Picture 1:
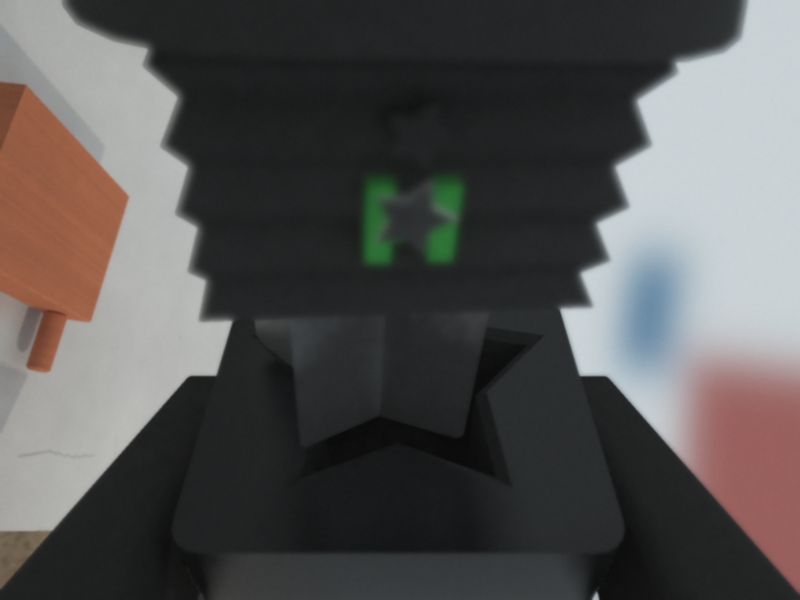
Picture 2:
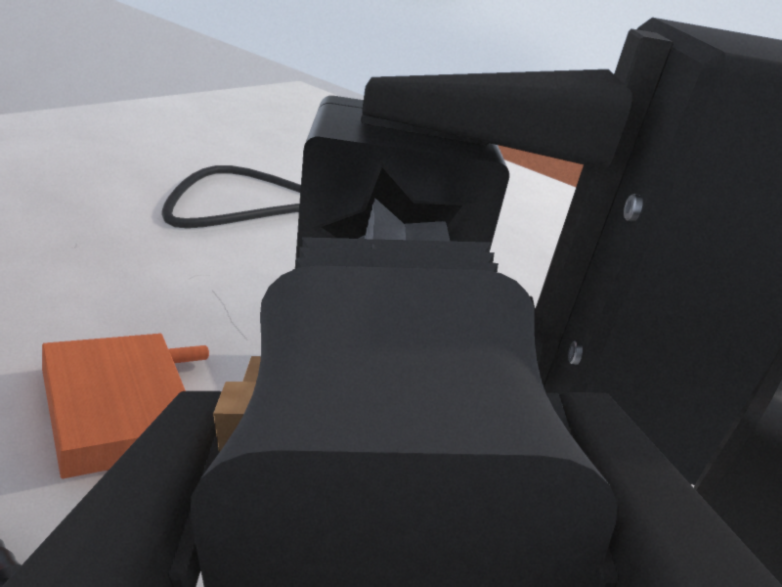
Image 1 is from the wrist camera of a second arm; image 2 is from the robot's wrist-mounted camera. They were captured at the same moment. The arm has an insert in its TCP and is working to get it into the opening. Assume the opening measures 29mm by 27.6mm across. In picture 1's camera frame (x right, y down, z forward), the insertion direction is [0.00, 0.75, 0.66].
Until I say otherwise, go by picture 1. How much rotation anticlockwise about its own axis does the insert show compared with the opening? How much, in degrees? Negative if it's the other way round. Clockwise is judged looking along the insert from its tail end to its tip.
+7
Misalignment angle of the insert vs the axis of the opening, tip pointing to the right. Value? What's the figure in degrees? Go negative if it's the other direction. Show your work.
Tip at [373, 365]
30 mm back along its center line: [385, 83]
If it were straight, that would be at [362, 81]
The difference has a component of 23.4 px to the right
At about 13.84 px/mm, that's 23.4 / 13.84 = 1.7 mm
Its tail end leans asin(1.7 / 30) = 3° that way, so its tip points to the left
So: -3
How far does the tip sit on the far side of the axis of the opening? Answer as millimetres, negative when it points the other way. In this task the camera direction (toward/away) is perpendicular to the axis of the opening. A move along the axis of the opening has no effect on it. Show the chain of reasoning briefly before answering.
Picture 1: tip at [373, 365], opening at [398, 370]
Picture 2: tip at [392, 252], opening at [394, 239]
Let g be the gap along the axis, d the offset away from picture 1's camera, and s the offset to the right in picture 1
s ≈ -2.6 mm
In picture 1 it looks 0.6 mm out along the axis: 0.67 g + 0.74 d + 0.02 s = 0.6
In picture 2 it looks -0.5 mm across the axis (right is positive): -0.99 d + 0.13 s = -0.5
Solving: g = 0.8 mm, d = 0.2 mm
So: +0.2
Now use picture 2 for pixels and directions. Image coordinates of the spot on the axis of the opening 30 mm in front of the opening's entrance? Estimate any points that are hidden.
[395, 324]
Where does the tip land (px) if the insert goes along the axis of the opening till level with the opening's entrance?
[392, 250]
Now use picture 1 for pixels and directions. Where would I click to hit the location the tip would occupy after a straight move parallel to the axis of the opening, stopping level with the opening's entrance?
[373, 370]
